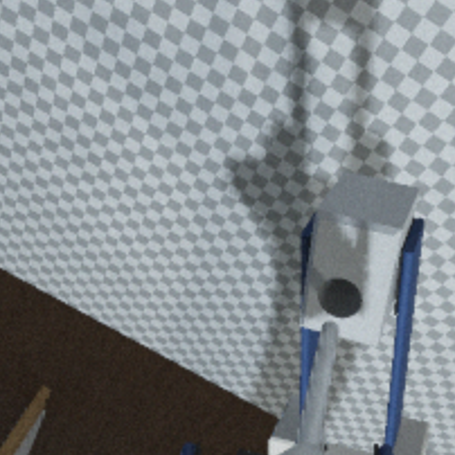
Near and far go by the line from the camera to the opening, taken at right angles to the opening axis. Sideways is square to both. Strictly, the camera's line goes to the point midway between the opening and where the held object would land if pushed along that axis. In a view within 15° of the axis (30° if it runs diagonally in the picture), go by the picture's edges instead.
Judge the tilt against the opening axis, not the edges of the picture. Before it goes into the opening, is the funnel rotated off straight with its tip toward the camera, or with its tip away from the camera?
It's rotated with its tip toward the camera.
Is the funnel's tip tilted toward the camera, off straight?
Yes.
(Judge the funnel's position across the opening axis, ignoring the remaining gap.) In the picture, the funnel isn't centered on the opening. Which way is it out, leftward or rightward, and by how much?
Rightward, 2 mm
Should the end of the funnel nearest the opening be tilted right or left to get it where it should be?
right
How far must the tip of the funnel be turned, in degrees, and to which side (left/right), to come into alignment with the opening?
10 degrees, right
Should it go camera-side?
Yes.
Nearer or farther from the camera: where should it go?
nearer
